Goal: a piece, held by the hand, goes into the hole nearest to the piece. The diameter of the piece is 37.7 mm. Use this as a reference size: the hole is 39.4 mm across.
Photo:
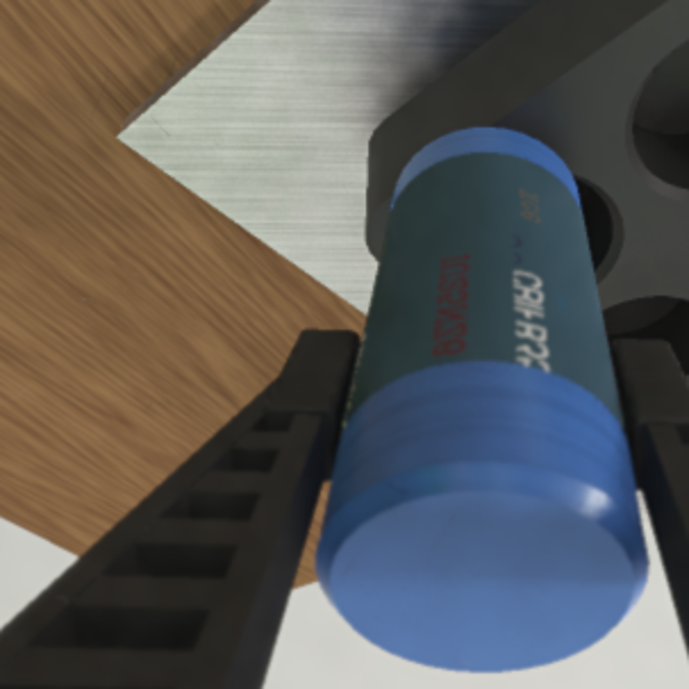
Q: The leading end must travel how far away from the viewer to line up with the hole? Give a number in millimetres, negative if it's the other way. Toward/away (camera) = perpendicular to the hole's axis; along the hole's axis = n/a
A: 16.1

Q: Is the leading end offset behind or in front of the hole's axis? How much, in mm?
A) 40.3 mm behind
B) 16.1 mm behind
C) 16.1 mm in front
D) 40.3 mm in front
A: C

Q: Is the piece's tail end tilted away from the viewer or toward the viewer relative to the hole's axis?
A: Toward

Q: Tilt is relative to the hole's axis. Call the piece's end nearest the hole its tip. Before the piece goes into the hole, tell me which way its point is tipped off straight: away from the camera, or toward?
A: Away

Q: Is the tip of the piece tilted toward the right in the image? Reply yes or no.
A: yes

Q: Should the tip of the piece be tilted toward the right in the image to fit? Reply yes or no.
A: no

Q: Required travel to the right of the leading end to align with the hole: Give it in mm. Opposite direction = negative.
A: 7.0

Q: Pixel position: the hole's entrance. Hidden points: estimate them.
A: (527, 247)

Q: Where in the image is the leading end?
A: (486, 207)

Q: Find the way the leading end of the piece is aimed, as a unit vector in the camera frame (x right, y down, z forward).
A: [0.01, -0.52, 0.85]

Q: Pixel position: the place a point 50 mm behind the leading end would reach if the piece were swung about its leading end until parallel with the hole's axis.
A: (517, 412)

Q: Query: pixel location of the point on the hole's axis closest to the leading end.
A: (529, 257)

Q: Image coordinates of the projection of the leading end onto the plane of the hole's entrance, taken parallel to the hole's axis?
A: (484, 197)
